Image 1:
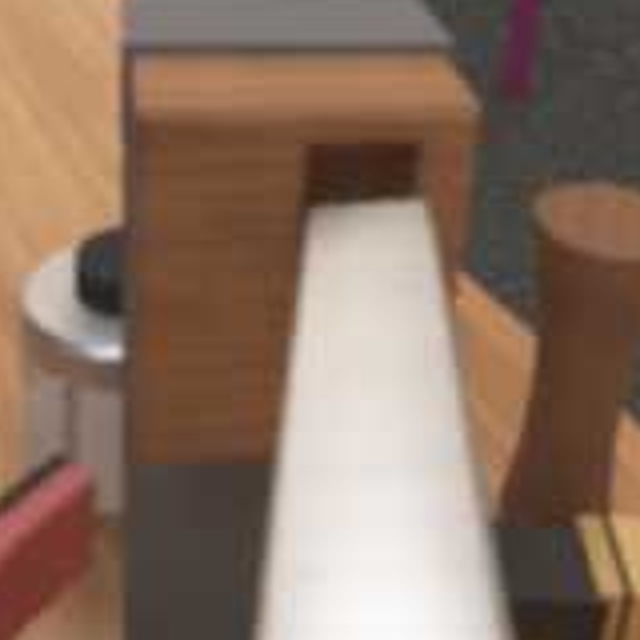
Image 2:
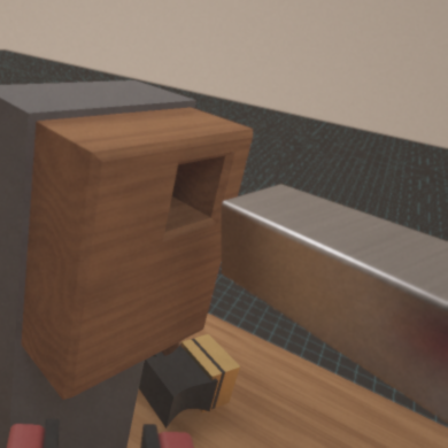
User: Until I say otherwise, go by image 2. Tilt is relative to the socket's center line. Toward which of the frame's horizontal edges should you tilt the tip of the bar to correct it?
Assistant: Toward the top edge
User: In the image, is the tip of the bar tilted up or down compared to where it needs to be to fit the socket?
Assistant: down
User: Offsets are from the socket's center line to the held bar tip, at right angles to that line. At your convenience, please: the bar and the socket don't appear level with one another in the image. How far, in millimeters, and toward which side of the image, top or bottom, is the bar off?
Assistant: Toward the bottom, 1 mm
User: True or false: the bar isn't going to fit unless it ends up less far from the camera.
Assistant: False
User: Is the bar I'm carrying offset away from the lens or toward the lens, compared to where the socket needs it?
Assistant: It's offset toward the lens.
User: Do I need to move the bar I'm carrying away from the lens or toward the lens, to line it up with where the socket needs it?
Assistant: I need to move it away from the lens.
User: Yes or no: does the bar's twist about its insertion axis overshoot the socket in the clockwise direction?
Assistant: No
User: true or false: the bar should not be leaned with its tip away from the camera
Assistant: true
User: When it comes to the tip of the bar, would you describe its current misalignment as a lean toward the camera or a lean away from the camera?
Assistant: Away
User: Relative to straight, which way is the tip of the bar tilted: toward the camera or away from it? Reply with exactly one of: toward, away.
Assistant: away
